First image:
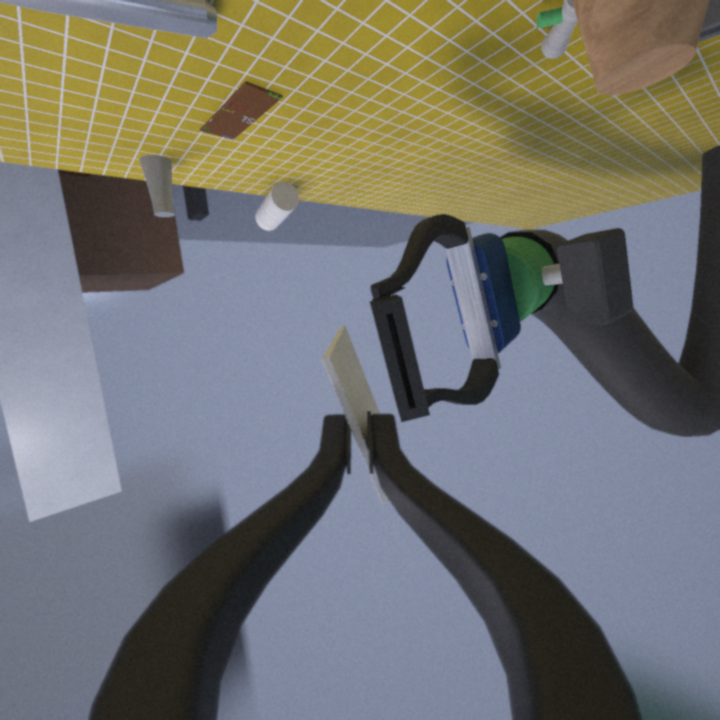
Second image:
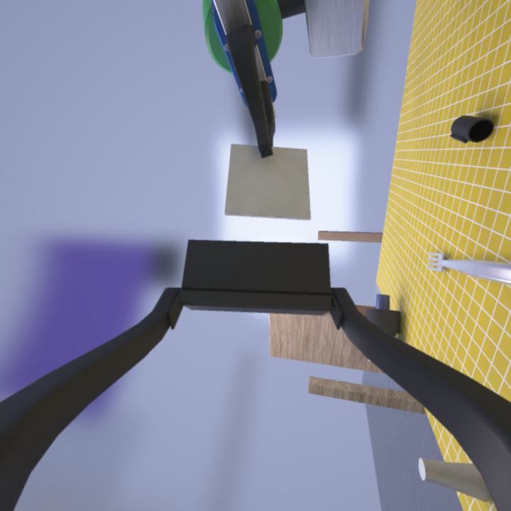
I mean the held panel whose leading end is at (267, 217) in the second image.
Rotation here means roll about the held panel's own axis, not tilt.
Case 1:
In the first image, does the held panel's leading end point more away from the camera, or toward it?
away
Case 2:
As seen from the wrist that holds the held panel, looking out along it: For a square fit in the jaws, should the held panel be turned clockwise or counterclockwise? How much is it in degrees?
clockwise, 20°
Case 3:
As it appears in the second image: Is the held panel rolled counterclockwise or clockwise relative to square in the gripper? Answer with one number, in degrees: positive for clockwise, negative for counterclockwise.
+20
